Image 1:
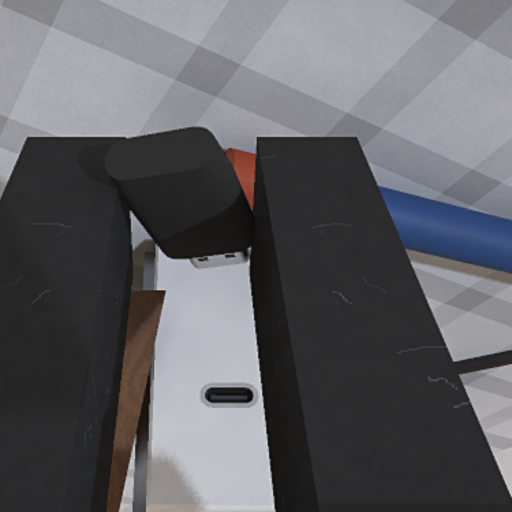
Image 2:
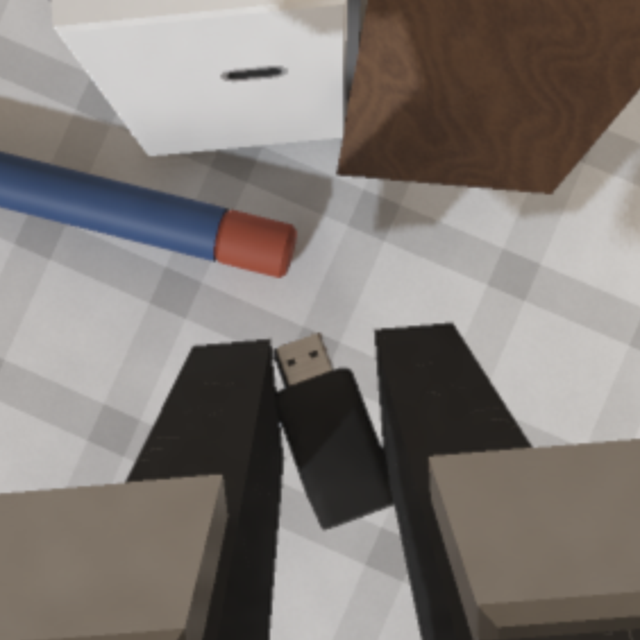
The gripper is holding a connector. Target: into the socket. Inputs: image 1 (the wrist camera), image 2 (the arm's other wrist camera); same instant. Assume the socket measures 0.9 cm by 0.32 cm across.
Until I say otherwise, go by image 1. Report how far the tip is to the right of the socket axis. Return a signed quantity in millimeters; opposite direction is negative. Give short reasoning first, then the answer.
Tip at (221, 258), socket at (229, 395)
Gap along the axis ≈ 42.9 mm
Pushed straight in, it lands at (213, 395)
Its miss has a component of 15.7 px to the left
Scale that way ≈ 5.44 px/mm
Offset = 15.7 / 5.44 = 2.9 mm
Answer: -2.9
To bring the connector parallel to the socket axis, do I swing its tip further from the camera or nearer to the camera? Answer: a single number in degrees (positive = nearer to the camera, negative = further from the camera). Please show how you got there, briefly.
Tip at (221, 258)
20 mm back along its center line: (182, 191)
If it were straight, that would be at (227, 156)
The difference has a component of 31.7 px nearer to the camera
At about 6.58 px/mm, that's 31.7 / 6.58 = 4.8 mm
Its back end leans asin(4.8 / 20) = 14° that way, so its tip points further from the camera
Answer: 14
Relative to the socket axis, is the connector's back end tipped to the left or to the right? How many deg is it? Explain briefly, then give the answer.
Tip at (221, 258)
20 mm back along its center line: (182, 191)
If it were straight, that would be at (227, 156)
The difference has a component of 41.8 px to the left
At about 8.78 px/mm, that's 41.8 / 8.78 = 4.8 mm
Its back end leans asin(4.8 / 20) = 14° that way, so its tip points to the right
Answer: left, 14 degrees
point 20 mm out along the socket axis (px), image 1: (234, 341)
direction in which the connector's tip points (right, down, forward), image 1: [0.27, 0.36, 0.89]
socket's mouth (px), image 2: (254, 73)
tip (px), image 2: (296, 341)
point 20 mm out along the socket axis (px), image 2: (265, 198)
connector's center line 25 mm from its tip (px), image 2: (352, 492)
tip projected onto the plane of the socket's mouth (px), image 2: (272, 72)
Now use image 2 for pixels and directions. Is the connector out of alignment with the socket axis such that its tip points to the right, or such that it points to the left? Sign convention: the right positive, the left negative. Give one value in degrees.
-14
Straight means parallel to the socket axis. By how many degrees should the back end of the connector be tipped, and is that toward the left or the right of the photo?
14°, toward the left.
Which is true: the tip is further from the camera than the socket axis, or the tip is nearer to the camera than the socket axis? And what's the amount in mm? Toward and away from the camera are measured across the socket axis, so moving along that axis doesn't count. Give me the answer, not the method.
nearer, 0.1 mm
